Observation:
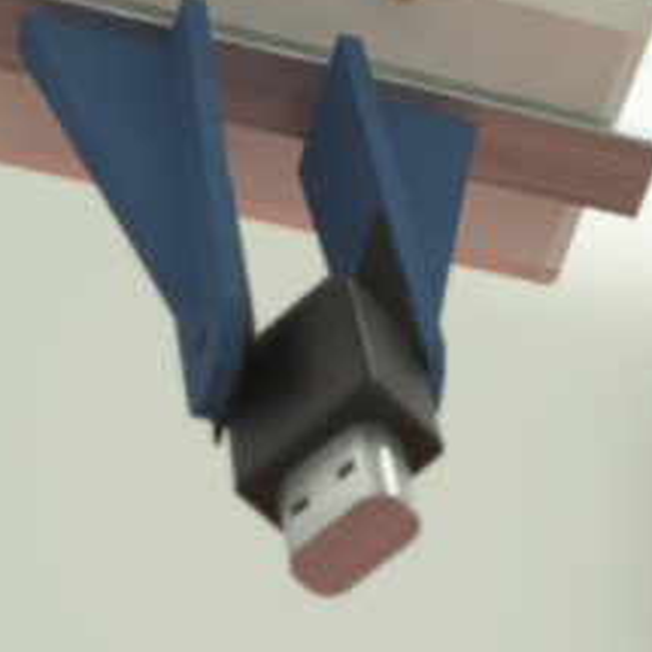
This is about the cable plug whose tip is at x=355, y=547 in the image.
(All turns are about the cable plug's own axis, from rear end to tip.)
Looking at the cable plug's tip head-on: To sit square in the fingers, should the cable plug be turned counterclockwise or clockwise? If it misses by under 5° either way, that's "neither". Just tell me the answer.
Counterclockwise
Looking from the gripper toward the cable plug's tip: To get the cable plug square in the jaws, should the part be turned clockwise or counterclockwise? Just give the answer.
Clockwise
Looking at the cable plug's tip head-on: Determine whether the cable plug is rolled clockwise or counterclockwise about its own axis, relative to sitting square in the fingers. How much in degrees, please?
32.0° clockwise
